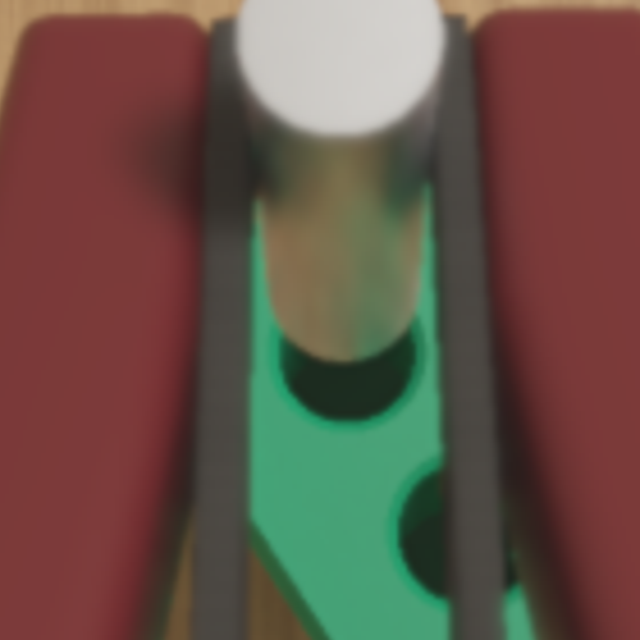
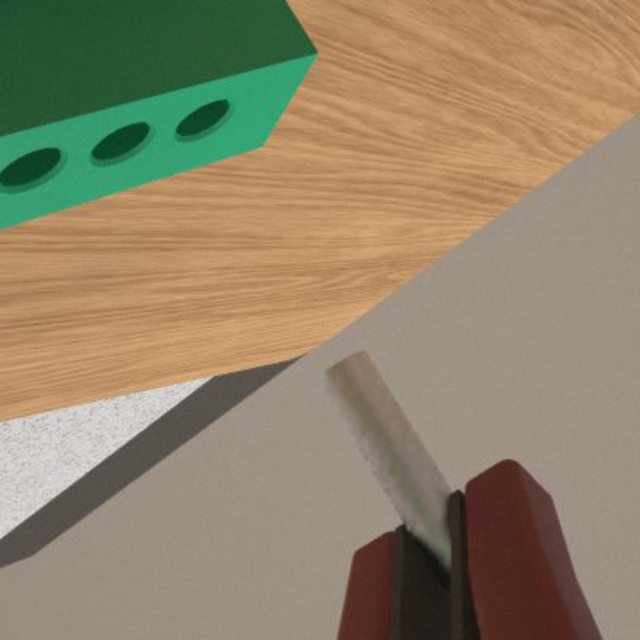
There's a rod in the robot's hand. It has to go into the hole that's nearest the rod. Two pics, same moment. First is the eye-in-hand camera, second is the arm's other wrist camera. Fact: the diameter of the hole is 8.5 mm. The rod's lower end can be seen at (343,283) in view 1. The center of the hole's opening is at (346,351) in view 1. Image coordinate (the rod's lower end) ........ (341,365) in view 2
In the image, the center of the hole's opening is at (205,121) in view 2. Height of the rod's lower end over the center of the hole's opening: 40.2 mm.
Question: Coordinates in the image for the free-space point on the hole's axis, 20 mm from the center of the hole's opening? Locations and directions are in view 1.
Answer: (345,285)
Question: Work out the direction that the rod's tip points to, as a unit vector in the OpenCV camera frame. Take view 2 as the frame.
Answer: [-0.53, -0.85, 0.10]
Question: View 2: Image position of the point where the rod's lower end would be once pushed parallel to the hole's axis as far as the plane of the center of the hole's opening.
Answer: (189,117)
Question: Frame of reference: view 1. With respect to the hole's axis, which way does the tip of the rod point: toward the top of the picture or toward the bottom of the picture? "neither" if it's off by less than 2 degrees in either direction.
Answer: neither
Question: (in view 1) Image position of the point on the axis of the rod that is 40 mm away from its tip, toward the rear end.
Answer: (340,70)
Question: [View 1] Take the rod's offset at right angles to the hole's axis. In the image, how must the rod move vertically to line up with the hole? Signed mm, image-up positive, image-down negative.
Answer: +4 mm
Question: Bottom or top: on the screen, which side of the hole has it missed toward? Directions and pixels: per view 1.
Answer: bottom
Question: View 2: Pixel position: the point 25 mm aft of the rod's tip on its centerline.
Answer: (439,526)
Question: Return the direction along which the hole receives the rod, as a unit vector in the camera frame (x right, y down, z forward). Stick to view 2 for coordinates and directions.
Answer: [-0.53, -0.84, 0.10]
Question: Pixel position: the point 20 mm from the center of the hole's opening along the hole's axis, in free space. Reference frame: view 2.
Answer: (278,239)
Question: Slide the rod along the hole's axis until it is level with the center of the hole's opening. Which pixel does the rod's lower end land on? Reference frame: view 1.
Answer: (347,418)
